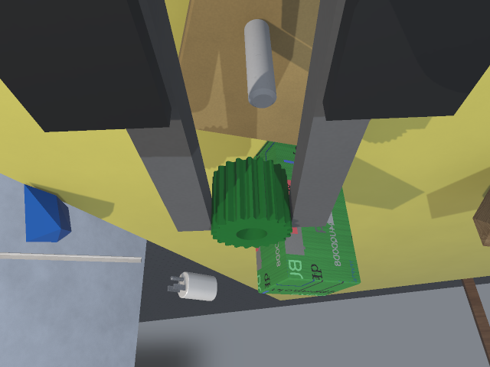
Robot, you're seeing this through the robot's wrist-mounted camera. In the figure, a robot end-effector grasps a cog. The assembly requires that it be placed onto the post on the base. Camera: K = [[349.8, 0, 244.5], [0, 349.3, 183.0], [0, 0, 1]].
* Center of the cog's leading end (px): (249, 177)
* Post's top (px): (262, 101)
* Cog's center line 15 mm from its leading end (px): (251, 221)
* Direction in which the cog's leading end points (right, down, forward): [-0.03, -0.86, 0.51]
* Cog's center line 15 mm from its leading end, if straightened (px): (252, 222)
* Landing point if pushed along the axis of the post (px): (247, 132)
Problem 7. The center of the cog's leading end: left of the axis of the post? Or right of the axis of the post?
Left
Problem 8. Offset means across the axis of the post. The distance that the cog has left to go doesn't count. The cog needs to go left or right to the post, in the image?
Right
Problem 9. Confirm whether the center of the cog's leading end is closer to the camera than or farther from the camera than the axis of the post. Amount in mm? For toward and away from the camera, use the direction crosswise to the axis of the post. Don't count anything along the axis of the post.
Farther, 15 mm
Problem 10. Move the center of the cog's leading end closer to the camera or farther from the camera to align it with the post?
Closer
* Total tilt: 2 degrees
